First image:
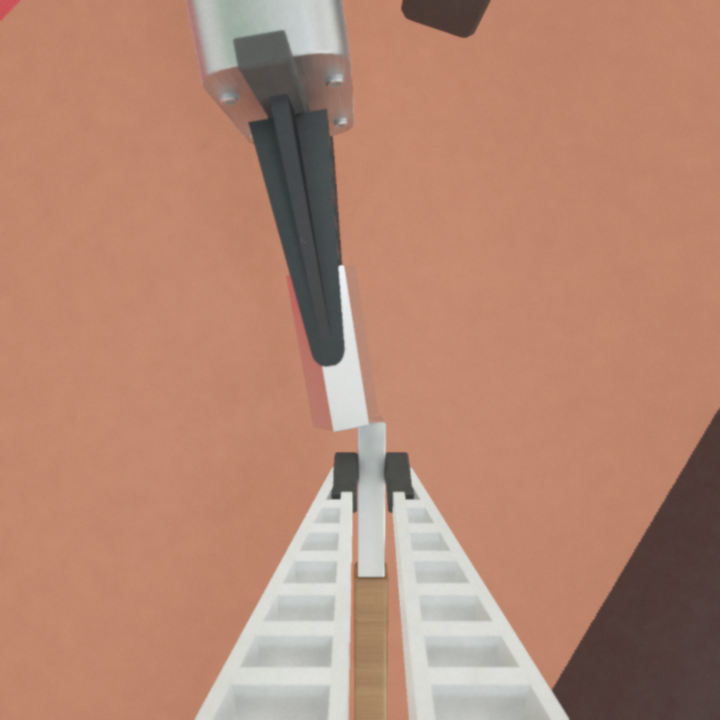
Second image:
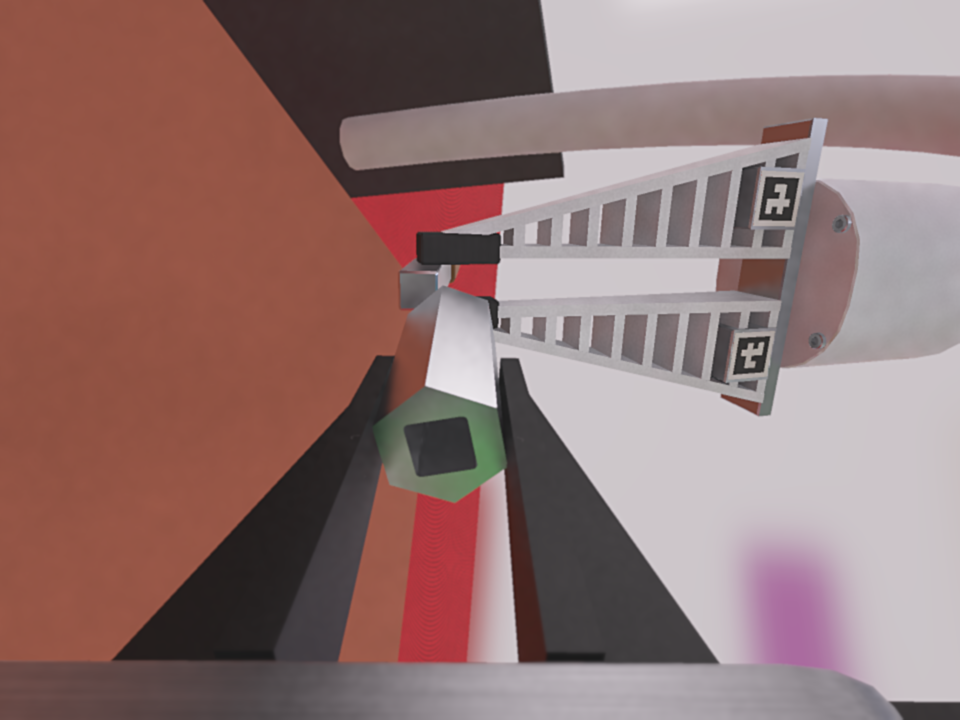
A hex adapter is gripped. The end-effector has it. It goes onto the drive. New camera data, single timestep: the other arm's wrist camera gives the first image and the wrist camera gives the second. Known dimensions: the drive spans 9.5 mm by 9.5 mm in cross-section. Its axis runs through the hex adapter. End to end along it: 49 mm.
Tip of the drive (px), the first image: [371, 418]
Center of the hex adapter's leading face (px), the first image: [346, 420]
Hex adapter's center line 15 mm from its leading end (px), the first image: [338, 376]
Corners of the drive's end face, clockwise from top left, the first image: [359, 415], [383, 415], [384, 422], [359, 422]
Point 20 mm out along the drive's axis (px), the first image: [371, 361]
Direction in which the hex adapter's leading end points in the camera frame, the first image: [0.15, 0.97, 0.17]
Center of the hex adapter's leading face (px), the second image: [452, 328]
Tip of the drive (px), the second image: [417, 291]
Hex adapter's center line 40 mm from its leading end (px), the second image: [443, 416]
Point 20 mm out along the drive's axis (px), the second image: [406, 307]
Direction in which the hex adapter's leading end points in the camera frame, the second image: [-0.01, -0.43, 0.90]
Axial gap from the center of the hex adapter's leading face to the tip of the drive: 1.8 mm
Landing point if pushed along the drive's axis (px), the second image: [452, 326]
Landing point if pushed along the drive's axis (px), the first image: [346, 425]
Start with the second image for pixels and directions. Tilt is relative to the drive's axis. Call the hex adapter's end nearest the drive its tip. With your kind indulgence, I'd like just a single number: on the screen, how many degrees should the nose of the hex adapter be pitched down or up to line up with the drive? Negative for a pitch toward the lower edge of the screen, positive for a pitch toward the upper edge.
-9°
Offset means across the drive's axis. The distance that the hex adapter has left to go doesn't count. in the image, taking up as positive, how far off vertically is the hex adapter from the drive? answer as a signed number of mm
-8.6 mm
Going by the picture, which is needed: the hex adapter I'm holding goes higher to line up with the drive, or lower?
higher
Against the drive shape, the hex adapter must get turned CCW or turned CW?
CW
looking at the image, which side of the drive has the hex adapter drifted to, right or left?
right
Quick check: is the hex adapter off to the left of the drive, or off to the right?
It's off to the right.
